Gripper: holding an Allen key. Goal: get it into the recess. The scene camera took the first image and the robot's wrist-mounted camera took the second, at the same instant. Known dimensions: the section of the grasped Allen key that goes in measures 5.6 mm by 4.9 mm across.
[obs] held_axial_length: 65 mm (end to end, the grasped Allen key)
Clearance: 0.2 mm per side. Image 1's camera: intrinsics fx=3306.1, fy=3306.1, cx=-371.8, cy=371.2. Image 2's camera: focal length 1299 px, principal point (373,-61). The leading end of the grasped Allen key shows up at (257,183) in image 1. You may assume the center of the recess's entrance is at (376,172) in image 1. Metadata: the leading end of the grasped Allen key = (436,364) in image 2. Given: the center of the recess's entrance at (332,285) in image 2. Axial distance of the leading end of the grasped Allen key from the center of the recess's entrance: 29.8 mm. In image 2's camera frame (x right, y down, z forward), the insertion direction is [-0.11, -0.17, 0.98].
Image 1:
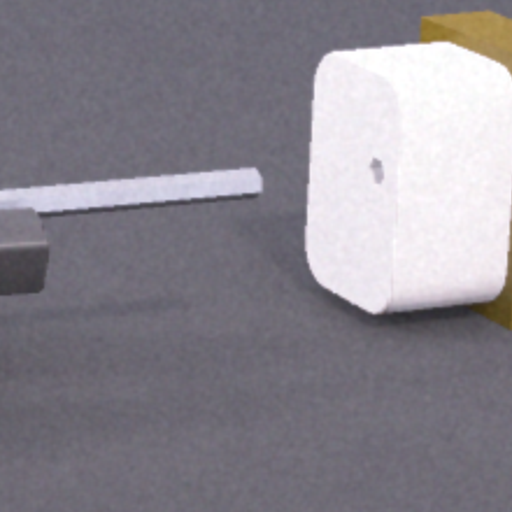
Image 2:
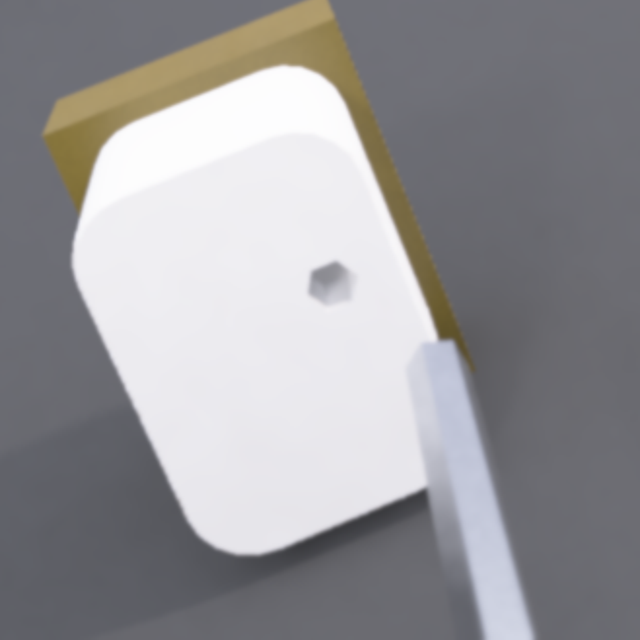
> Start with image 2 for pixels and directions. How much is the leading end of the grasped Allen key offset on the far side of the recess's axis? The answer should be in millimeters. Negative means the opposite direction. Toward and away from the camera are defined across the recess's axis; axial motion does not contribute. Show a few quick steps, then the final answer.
Image 2: tip at (436,364), recess at (332,285)
Image 1: tip at (257,183), recess at (376,172)
Let g be the gap along the axis, d the offset away from image 2's camera, and s the offset to the right in image 2
s ≈ 8.0 mm
In image 2 it looks 8.5 mm out along the axis: 0.43 g + 0.9 d - 0.06 s = 8.5
In image 1 it looks 21.5 mm out along the axis: 0.87 g + 0.21 d - 0.45 s = 21.5
Solving: g = 29.9 mm, d = -4.3 mm
=> -4.3

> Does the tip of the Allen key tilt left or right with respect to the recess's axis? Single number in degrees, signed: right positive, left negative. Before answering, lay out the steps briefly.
Tip at (436,364)
30 mm back along its center line: (490,596)
If it were straight, that would be at (509,588)
The difference has a component of 19.9 px left
At about 15.1 px/mm, that's 19.9 / 15.1 = 1.3 mm
Its tail end leans asin(1.3 / 30) = 2° that way, so its tip points right
=> 2

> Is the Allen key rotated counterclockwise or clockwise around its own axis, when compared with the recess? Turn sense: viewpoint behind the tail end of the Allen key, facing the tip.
clockwise

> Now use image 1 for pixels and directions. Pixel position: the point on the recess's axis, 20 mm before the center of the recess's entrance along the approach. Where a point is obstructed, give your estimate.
(281,182)

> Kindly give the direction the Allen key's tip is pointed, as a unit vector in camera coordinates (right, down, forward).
[0.97, -0.10, 0.24]

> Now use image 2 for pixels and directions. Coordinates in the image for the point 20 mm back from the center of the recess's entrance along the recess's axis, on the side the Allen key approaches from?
(349,375)

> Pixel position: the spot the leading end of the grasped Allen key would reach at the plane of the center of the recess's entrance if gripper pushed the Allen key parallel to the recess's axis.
(393,232)

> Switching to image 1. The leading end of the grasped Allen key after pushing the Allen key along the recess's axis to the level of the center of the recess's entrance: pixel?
(400,168)
